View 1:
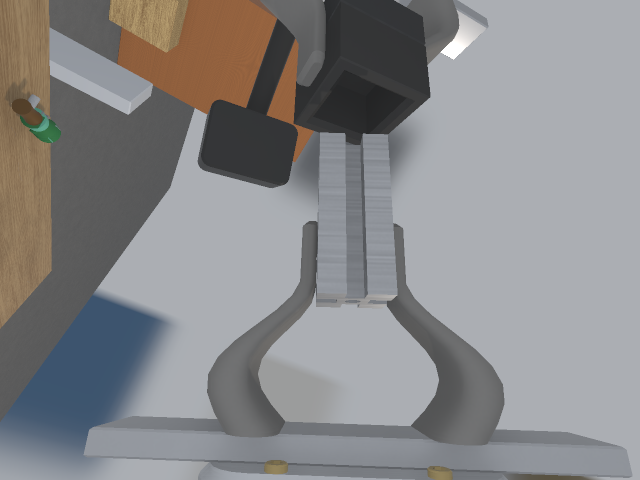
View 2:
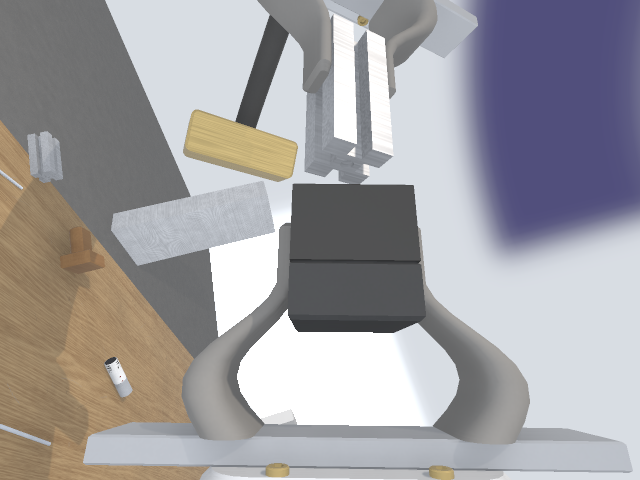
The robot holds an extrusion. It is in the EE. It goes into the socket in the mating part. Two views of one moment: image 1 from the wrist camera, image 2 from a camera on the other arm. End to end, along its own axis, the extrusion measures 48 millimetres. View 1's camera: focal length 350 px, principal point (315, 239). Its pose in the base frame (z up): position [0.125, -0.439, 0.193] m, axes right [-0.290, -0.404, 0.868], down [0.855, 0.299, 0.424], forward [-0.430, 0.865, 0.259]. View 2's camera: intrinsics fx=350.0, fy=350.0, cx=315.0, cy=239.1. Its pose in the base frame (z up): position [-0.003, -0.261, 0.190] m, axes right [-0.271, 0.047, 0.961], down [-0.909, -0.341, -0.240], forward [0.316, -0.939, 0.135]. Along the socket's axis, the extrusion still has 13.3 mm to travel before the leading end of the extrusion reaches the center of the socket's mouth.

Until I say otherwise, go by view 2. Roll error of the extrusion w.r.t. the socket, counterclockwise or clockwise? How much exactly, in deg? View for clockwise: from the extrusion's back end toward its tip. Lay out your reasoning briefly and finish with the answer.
Across its tip, its midline runs from (318, 155) to (374, 172)
Matched to the socket, that would run from (314, 163) to (379, 164)
So it's rolled about 26° counterclockwise
Final answer: counterclockwise, 26°
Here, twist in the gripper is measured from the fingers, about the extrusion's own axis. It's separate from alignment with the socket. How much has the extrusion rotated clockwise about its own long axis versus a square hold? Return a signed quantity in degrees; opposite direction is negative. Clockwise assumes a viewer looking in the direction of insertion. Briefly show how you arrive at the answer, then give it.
Across its tip, its midline runs from (318, 155) to (374, 172)
Square in the fingers, that would run from (318, 155) to (373, 172)
So it's rolled about 1° clockwise
Final answer: 1
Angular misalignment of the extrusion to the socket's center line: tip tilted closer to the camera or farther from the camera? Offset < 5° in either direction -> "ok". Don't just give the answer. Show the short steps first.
Tip at (347, 164)
30 mm back along its center line: (345, 88)
If it were straight, that would be at (345, 87)
The difference has a component of 1.1 px farther from the camera
At about 2.21 px/mm, that's 1.1 / 2.21 = 0.5 mm
Its back end leans asin(0.5 / 30) = 1° that way, so its tip points closer to the camera
Final answer: ok
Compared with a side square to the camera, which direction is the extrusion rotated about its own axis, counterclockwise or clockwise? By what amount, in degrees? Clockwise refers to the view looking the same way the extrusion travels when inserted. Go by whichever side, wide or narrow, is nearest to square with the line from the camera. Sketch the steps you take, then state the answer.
Across its tip, its midline runs from (318, 155) to (374, 172)
Square to the camera, that would run from (314, 165) to (379, 162)
So it's rolled about 31° counterclockwise
Final answer: counterclockwise, 31°
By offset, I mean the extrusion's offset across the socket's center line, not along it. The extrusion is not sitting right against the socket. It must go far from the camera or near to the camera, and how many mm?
Far from the camera, by 4.2 mm.
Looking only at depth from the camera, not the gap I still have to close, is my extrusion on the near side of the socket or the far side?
It's on the near side.
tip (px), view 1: (350, 153)
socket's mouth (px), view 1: (357, 112)
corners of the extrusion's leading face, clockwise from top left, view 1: (320, 132), (387, 134), (375, 170), (318, 169)
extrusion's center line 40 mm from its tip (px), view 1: (352, 273)
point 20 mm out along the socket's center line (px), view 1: (358, 165)
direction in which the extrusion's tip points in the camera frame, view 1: [0.02, -0.94, 0.35]
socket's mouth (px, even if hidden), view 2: (347, 209)
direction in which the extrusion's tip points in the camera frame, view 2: [-0.02, 0.93, -0.36]
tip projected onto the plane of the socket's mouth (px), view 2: (347, 203)
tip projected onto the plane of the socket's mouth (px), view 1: (350, 119)
